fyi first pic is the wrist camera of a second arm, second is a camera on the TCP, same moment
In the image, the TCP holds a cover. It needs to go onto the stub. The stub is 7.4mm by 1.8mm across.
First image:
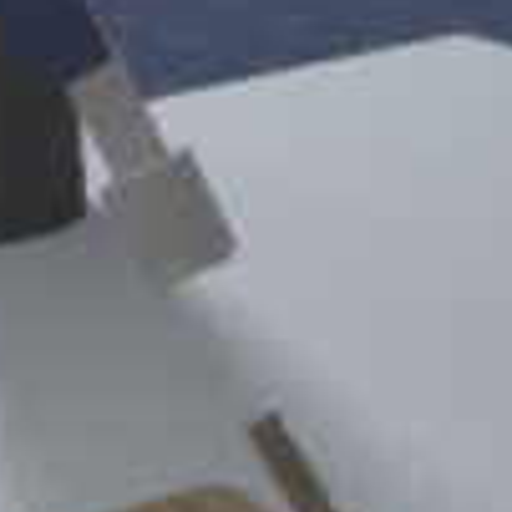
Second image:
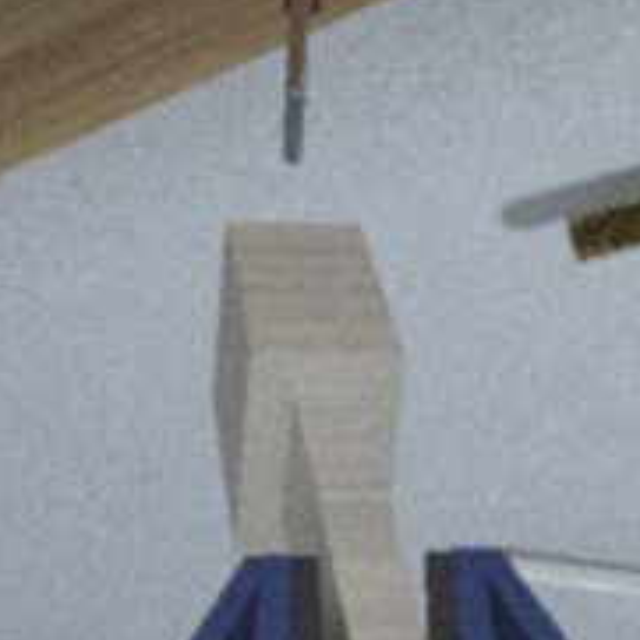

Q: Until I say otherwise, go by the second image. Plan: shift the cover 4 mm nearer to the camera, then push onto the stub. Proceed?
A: No. Swing the cover's back end 8° to the left and 3° nearer to the camera, pivoting on its leading end. Turn it 4° anticlockwise, as seen from its back end. Then make that move, and push it straight on.
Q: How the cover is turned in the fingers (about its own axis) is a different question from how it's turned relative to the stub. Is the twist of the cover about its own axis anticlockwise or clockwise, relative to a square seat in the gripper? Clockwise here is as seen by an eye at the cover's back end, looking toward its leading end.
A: clockwise
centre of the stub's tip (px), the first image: (258, 417)
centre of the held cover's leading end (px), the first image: (194, 270)
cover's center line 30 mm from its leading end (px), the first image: (116, 116)
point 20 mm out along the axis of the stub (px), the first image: (203, 328)
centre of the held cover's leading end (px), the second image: (285, 314)
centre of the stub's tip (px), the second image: (293, 129)
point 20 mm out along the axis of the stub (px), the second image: (288, 213)
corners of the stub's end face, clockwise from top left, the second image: (288, 96), (298, 96), (297, 162), (287, 161)
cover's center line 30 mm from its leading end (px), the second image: (339, 542)
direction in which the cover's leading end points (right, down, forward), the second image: [-0.17, -0.39, 0.90]
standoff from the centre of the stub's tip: 30 mm
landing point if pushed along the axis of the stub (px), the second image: (293, 171)
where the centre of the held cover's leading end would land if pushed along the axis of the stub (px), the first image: (278, 407)
